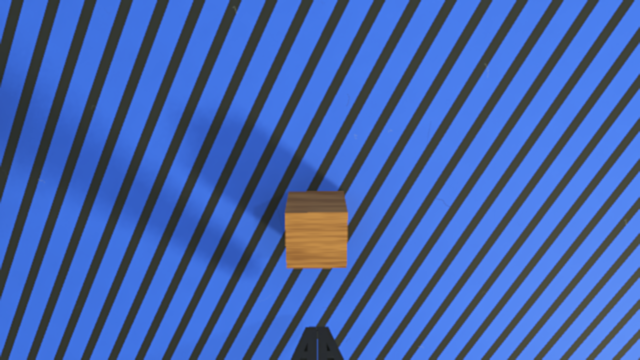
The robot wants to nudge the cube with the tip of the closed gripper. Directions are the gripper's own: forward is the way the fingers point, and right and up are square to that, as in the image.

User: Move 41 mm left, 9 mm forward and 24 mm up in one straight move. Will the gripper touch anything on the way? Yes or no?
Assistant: No

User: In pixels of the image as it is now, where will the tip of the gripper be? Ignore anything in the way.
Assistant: (217, 272)

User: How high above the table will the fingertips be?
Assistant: 8 mm

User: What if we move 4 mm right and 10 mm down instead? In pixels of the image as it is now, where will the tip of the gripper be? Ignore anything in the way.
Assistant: (326, 354)

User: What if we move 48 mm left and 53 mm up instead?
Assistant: (184, 216)

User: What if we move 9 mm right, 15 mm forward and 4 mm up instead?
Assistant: (336, 305)
